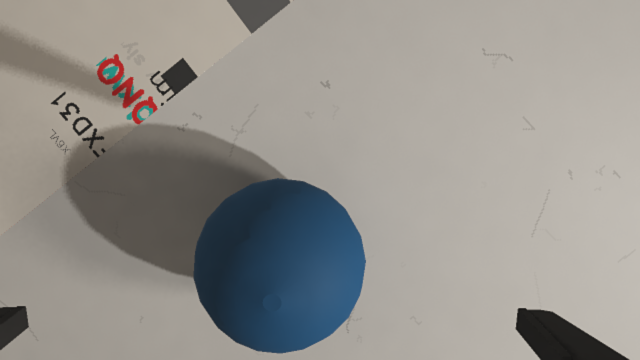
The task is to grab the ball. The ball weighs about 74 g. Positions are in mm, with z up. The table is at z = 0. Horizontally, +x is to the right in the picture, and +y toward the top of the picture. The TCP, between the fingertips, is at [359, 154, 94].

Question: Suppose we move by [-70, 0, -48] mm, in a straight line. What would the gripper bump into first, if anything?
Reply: The ball

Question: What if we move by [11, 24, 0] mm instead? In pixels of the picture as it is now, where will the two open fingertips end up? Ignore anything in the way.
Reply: [66, 211] and [578, 214]

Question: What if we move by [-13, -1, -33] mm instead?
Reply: [57, 260] and [422, 262]
